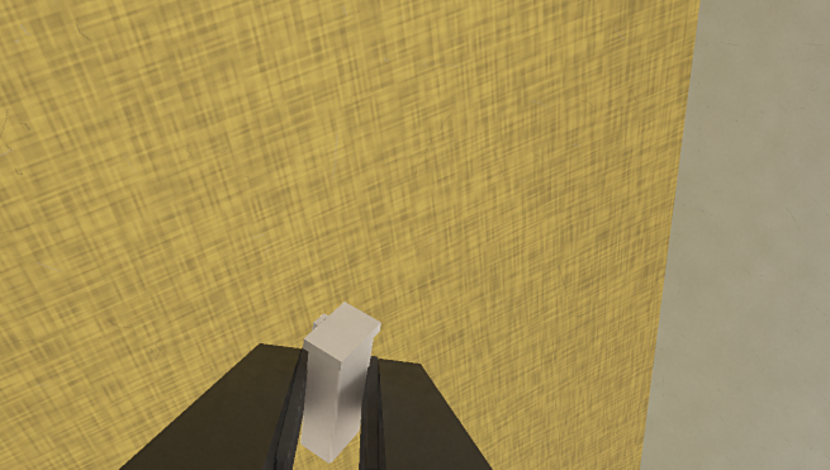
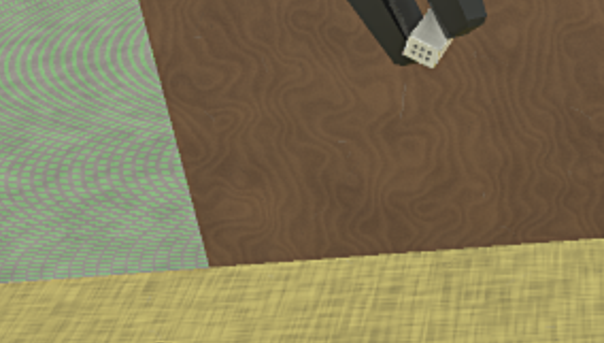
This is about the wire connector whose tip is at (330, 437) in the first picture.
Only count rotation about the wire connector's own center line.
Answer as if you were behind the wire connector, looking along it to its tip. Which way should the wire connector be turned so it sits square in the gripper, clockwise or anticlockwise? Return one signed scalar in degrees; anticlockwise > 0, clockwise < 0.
31
